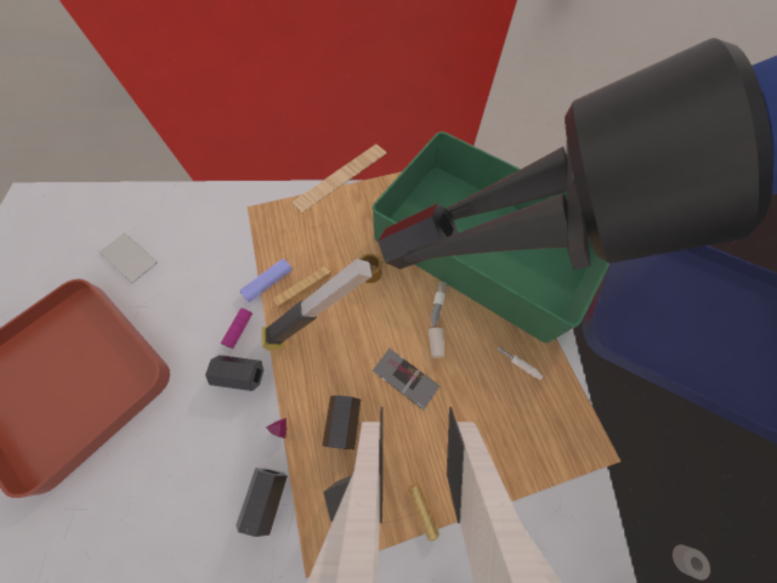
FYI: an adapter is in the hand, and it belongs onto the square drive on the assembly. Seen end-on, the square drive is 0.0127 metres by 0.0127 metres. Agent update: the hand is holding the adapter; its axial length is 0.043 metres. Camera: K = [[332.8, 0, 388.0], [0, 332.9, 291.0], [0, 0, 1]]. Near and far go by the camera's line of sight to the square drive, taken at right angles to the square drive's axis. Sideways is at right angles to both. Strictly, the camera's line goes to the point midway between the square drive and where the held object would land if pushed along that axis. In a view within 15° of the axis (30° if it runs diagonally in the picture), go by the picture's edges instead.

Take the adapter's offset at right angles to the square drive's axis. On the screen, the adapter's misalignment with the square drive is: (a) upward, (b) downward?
(b) downward

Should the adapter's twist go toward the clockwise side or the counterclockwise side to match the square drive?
counterclockwise

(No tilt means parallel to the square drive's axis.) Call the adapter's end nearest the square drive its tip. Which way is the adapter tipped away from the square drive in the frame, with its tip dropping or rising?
rising

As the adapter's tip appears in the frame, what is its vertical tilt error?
Tip tilted up

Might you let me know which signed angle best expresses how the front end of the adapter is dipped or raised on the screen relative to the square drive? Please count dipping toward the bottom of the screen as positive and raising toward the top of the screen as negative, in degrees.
-11°
